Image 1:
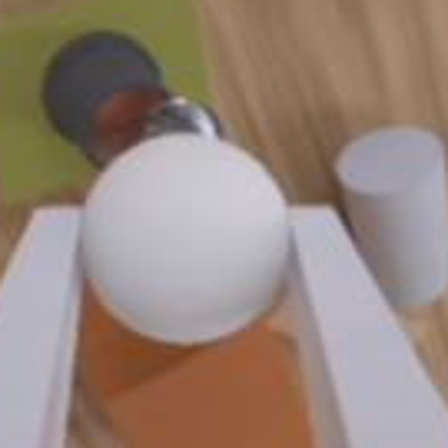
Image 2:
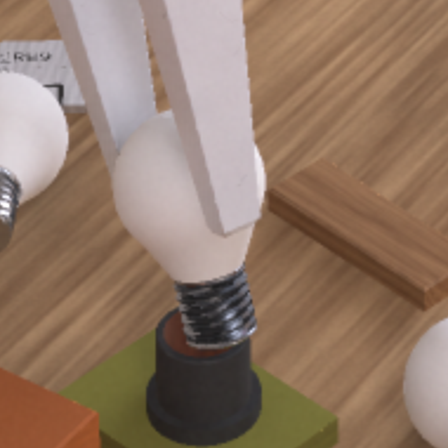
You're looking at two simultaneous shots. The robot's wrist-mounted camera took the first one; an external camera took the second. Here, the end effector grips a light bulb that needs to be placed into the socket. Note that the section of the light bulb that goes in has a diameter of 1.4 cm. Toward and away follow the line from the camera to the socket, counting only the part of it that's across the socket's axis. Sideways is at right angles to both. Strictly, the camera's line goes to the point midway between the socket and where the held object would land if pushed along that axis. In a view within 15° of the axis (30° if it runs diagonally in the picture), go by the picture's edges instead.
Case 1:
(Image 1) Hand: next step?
Swing the light bulb's back end 17° right and 12° farther from the camera, pivoting on its leading end. Shift the light bulb 6 mm left and 4 mm closer to the camera. Then push it straight in.
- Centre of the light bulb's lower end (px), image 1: [181, 135]
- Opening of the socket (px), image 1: [131, 129]
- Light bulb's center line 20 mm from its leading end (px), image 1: [183, 197]
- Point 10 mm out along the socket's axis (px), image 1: [152, 156]
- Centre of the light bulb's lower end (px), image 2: [222, 334]
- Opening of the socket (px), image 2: [202, 331]
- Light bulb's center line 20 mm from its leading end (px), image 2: [200, 236]
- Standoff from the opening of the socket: 4 mm
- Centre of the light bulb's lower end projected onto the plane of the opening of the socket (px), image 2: [222, 352]
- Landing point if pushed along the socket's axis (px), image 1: [172, 124]
